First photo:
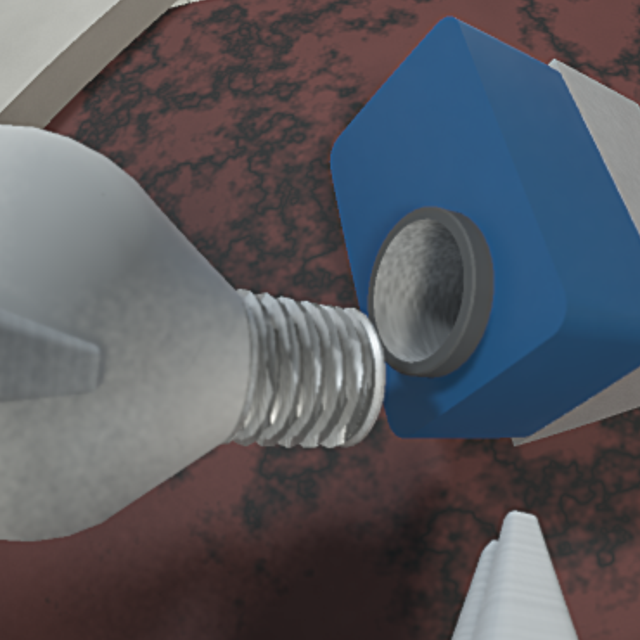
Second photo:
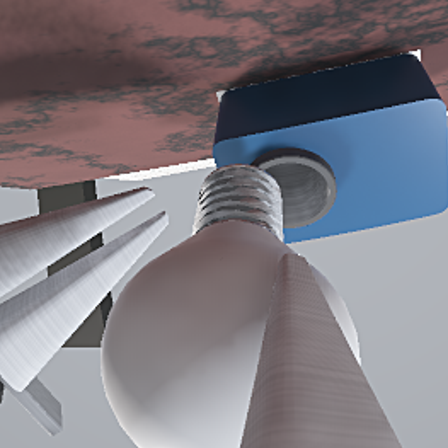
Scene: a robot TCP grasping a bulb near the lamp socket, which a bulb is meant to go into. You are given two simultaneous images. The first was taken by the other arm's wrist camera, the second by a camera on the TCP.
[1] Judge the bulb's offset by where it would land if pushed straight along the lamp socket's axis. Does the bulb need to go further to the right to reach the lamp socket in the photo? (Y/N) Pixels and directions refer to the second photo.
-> Y
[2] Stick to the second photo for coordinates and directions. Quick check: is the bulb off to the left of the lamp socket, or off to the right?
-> It's off to the left.
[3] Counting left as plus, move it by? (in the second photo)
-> -15.7 mm
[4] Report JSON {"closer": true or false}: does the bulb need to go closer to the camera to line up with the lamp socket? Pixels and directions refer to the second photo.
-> {"closer": false}
